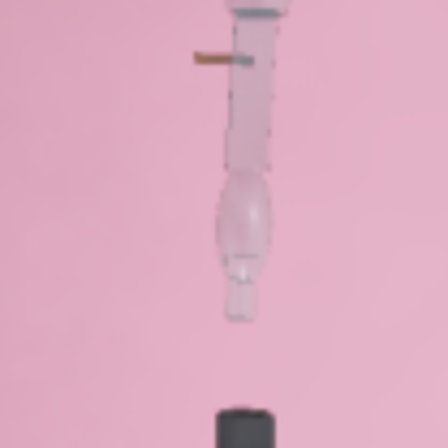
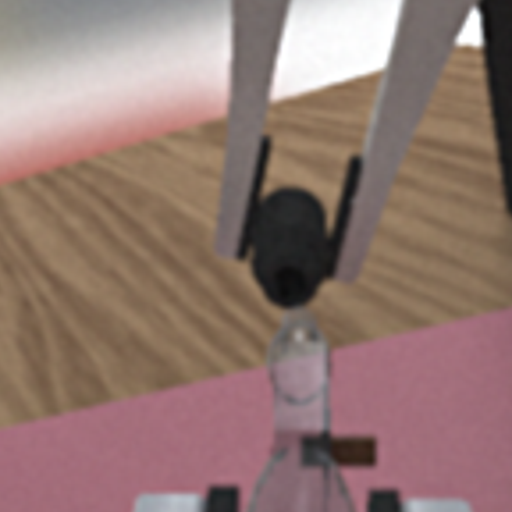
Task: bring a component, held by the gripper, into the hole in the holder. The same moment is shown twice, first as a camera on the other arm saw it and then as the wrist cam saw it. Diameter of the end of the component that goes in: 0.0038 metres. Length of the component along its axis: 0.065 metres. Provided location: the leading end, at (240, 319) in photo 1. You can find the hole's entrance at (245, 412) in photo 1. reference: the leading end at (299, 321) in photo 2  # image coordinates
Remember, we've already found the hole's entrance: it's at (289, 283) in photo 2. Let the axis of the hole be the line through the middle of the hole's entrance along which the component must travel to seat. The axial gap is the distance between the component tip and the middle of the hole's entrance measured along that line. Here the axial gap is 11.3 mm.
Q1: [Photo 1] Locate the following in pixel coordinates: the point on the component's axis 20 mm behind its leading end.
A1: (248, 152)
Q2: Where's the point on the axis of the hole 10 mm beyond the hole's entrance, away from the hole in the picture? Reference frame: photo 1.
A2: (248, 330)
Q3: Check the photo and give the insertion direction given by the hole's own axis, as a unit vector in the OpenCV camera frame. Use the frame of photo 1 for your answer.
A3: [-0.06, 0.99, 0.10]
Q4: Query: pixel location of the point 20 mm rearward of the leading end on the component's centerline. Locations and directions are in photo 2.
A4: (299, 398)
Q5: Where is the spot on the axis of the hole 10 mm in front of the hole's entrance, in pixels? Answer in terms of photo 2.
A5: (289, 315)
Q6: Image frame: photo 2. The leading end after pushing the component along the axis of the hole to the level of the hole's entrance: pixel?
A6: (298, 284)
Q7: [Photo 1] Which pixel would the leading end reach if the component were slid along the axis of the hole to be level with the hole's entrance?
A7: (236, 411)
